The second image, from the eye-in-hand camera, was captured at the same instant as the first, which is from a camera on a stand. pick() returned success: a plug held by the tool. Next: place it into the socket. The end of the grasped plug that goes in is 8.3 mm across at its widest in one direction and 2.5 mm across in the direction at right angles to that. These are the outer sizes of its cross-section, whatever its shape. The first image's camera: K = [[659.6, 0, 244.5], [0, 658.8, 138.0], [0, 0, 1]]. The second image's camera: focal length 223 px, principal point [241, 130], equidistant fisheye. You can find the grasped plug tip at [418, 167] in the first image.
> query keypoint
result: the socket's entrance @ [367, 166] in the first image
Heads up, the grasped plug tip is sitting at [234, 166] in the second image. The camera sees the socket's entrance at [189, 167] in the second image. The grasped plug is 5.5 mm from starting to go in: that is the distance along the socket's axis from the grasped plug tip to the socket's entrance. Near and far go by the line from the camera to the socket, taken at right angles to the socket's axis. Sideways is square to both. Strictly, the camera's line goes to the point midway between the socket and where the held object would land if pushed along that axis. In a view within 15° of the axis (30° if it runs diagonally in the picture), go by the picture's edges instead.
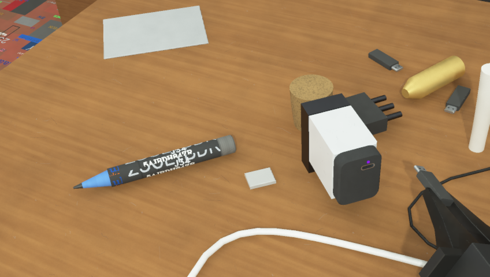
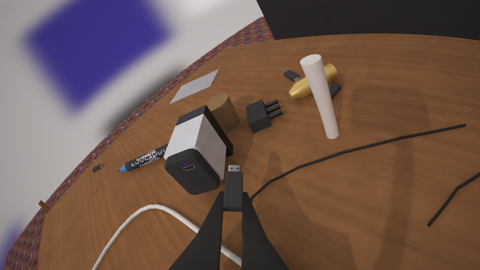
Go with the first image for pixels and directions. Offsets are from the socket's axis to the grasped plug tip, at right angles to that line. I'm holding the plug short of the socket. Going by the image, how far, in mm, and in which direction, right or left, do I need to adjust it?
26 mm, left
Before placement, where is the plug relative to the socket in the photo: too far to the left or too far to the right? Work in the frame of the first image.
It's too far to the right.
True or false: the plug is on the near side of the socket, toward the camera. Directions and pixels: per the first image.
False
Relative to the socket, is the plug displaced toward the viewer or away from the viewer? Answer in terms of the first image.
Away from the viewer
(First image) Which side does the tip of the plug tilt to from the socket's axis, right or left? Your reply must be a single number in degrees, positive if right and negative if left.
0
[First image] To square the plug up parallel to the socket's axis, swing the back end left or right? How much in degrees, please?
0 degrees
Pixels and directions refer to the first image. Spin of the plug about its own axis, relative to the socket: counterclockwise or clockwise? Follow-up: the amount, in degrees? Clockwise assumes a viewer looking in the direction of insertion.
29 degrees clockwise
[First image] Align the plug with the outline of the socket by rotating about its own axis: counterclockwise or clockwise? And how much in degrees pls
29 degrees counterclockwise
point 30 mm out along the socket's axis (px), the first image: [389, 198]
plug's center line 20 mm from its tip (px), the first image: [434, 187]
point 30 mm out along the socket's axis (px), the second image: [181, 201]
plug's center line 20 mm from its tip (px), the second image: [233, 189]
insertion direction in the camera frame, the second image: [0.01, -0.60, 0.80]
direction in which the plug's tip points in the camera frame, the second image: [0.01, -0.60, 0.80]
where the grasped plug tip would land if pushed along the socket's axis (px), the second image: [234, 160]
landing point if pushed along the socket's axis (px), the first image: [414, 161]
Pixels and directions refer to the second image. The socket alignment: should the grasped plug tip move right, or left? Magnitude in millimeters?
31 mm left
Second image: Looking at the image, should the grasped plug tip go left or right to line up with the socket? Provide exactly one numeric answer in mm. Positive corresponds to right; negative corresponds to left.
-31
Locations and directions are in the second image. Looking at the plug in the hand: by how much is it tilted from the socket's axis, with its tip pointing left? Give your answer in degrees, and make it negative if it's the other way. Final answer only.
0
